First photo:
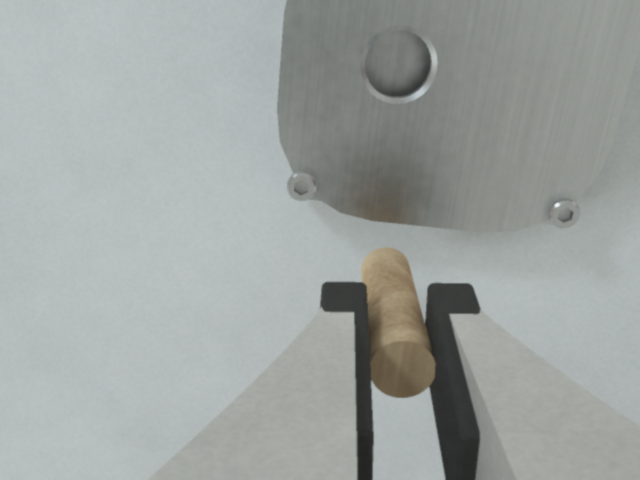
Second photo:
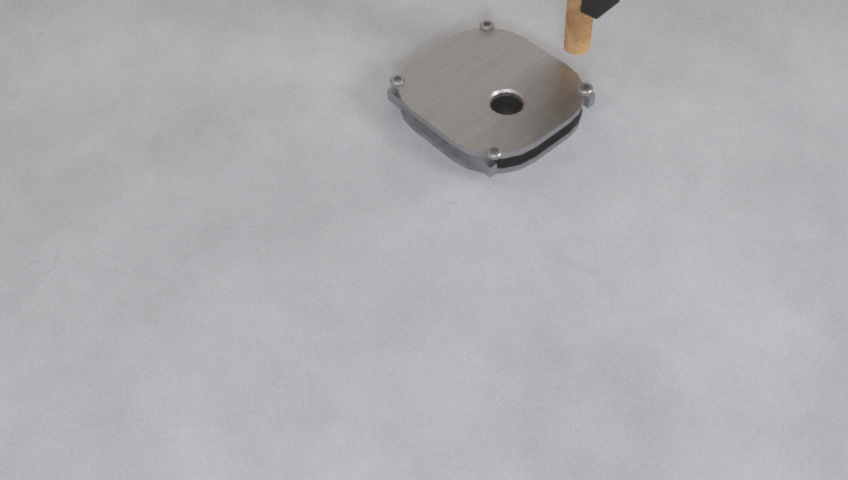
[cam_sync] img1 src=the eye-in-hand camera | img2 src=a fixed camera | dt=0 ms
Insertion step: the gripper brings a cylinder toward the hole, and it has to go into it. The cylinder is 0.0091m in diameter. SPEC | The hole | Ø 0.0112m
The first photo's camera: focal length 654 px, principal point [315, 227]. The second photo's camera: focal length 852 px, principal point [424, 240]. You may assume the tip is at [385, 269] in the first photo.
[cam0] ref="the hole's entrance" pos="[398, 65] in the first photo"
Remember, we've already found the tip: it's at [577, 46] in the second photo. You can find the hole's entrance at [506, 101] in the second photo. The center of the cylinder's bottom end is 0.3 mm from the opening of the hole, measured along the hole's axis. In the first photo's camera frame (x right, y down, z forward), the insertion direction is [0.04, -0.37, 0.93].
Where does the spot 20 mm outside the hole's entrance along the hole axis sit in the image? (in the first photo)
[409, 86]

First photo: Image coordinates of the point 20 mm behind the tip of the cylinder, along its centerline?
[394, 320]

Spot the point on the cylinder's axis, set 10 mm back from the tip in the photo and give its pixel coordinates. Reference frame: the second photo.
[578, 23]

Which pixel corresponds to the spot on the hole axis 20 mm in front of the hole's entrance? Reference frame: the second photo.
[509, 54]

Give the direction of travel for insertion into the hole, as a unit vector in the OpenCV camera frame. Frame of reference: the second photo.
[0.04, 0.62, 0.78]

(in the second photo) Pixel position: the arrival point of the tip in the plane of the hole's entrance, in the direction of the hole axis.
[576, 47]

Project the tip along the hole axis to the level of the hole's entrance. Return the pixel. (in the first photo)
[385, 269]

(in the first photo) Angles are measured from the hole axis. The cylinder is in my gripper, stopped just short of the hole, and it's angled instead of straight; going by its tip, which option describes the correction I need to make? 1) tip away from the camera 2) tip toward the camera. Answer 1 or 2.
2

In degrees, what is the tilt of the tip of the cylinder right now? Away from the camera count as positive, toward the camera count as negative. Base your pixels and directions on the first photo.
+2°

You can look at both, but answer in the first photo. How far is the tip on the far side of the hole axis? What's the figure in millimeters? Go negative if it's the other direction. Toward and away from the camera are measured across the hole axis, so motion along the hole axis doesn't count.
36.1

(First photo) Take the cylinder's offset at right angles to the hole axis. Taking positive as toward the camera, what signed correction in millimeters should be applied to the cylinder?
+36.1 mm

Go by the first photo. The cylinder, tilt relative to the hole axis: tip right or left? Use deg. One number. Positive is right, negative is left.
-1

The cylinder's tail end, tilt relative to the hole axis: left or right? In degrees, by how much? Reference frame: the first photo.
1 degree right

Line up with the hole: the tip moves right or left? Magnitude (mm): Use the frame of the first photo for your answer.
10.1 mm right

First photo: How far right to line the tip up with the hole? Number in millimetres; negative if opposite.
10.1

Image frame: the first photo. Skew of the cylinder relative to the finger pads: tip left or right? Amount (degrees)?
1 degree left
